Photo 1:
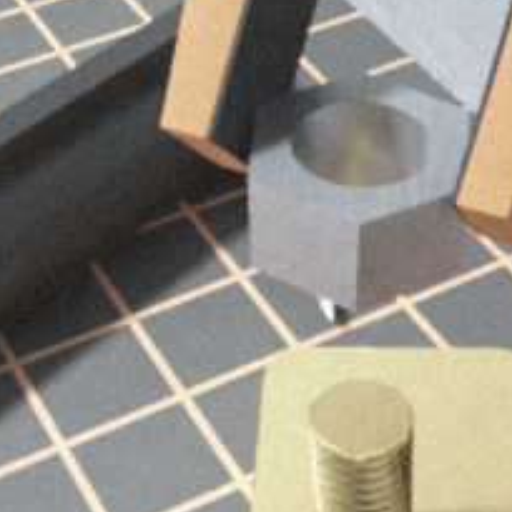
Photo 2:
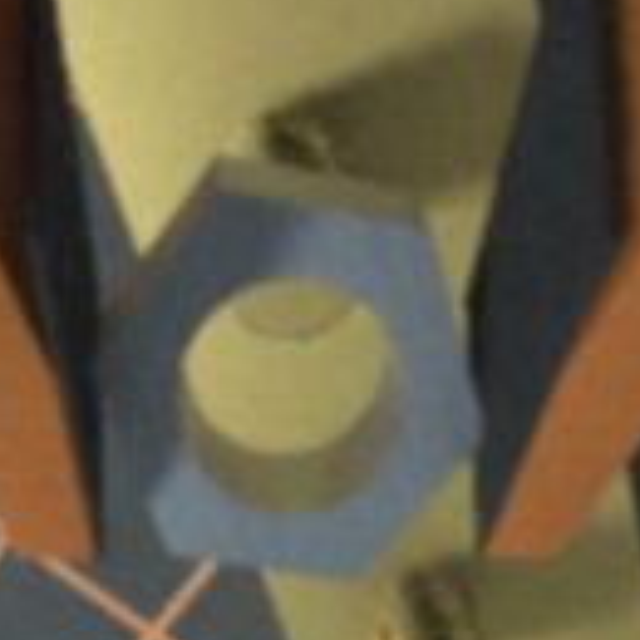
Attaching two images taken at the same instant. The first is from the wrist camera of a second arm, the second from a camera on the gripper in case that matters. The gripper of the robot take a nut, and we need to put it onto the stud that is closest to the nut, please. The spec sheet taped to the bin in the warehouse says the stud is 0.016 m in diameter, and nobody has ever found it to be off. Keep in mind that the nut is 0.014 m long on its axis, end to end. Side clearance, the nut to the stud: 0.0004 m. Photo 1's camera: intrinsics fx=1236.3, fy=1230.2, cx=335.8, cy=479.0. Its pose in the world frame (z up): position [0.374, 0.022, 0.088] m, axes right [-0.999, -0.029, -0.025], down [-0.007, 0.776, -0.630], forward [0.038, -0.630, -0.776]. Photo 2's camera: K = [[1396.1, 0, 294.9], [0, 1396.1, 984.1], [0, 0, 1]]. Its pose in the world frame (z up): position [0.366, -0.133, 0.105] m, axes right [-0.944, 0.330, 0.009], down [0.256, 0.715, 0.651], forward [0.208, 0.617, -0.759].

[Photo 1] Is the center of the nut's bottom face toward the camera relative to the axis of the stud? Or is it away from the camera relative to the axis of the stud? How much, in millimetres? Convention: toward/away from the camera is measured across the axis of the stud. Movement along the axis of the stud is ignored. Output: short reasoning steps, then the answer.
Photo 1: leading end at x=357, y=233, stud at x=361, y=414
Photo 2: leading end at x=283, y=349, stud at x=288, y=259
Let g be the gap along the axis, d the offset away from photo 1's camera, and s the offset to the right in photo 1
s ≈ -0.1 mm
In photo 1 it looks 22.9 mm out along the axis: 0.67 g + 0.74 d = 22.9
In photo 2 it looks 6.5 mm out along the axis: 0.23 g - 0.92 d - 0.33 s = 6.5
Solving: g = 32.9 mm, d = 1.2 mm
Answer: away, 1.2 mm
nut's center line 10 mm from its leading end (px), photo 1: x=360, y=168
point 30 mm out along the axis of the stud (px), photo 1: x=358, y=256
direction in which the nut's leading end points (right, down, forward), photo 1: [-0.02, 0.63, 0.78]
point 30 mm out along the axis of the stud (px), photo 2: x=290, y=351
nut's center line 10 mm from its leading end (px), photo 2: x=290, y=388
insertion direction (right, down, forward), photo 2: [-0.01, -0.65, 0.76]
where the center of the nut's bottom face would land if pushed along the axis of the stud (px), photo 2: x=282, y=247
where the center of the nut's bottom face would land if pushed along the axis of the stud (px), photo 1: x=360, y=408
